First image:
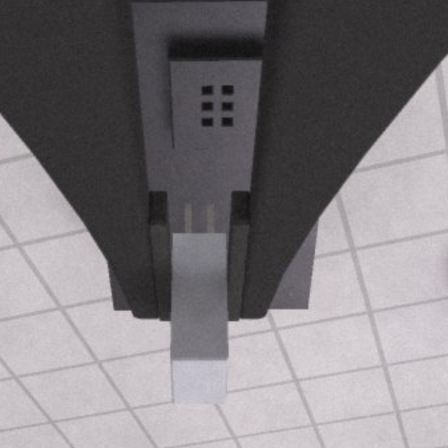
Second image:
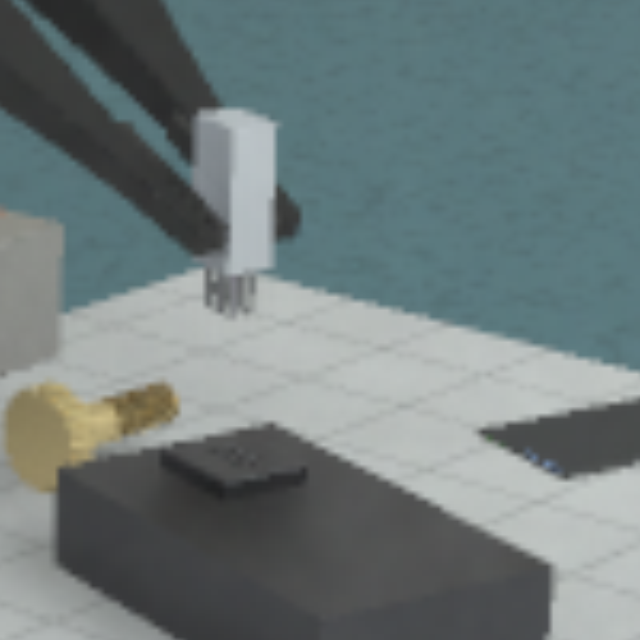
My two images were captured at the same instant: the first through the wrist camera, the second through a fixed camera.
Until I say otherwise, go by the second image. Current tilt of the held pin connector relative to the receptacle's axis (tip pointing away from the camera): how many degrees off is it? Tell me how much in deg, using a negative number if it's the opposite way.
0
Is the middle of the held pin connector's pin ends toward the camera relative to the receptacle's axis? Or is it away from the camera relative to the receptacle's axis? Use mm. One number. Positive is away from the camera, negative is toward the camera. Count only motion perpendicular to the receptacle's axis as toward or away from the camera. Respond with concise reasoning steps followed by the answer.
The second image: tip at [228, 310], receptacle at [233, 456]
The first image: tip at [199, 221], receptacle at [217, 106]
Let g be the gap along the axis, d the offset away from the second image's camera, and s the offset to the right in the second image
s ≈ -1.7 mm
In the second image it looks 23.2 mm out along the axis: 0.94 g + 0.33 d = 23.2
In the first image it looks 17.8 mm out along the axis: 0.65 g - 0.63 d + 0.43 s = 17.8
Solving: g = 25.7 mm, d = -2.9 mm
So: -2.9
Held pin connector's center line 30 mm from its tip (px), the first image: [199, 377]
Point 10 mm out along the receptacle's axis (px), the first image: [218, 146]
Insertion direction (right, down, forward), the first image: [0.00, -0.81, 0.59]
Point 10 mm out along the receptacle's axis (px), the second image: [235, 398]
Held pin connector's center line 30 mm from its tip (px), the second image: [235, 123]
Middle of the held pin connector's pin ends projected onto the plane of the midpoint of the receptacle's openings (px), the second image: [222, 462]
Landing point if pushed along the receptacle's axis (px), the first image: [199, 113]
